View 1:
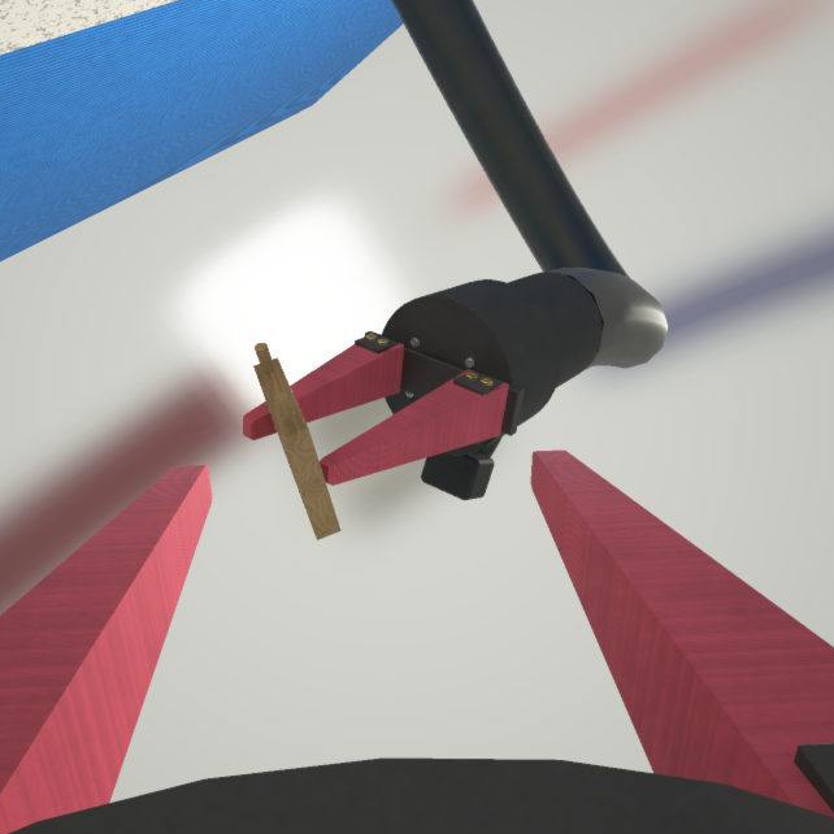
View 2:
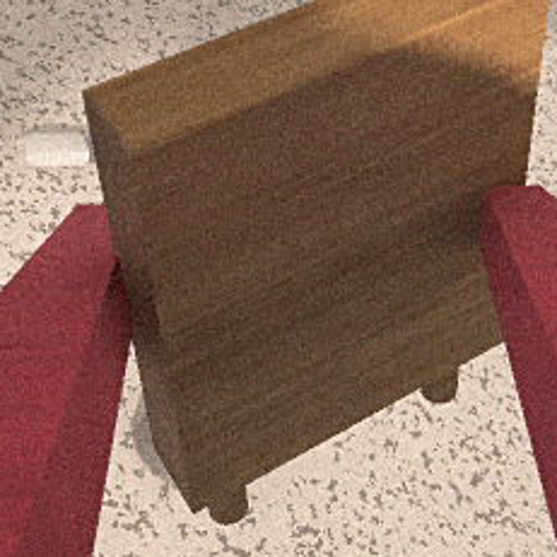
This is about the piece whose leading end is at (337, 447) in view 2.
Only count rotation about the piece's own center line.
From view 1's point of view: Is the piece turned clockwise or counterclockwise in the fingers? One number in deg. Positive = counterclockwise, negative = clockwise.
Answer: -30

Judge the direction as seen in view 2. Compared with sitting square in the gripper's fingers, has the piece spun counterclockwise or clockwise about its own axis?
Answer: counterclockwise

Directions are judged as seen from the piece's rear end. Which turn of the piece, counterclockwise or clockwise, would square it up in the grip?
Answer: clockwise
